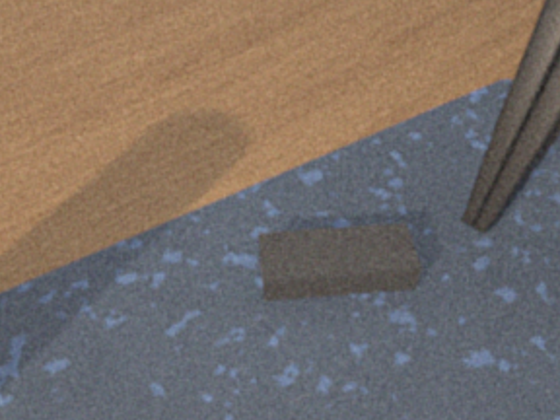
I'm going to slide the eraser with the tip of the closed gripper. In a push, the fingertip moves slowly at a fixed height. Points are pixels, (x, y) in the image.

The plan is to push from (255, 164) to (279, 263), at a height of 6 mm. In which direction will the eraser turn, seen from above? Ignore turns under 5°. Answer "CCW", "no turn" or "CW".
CCW
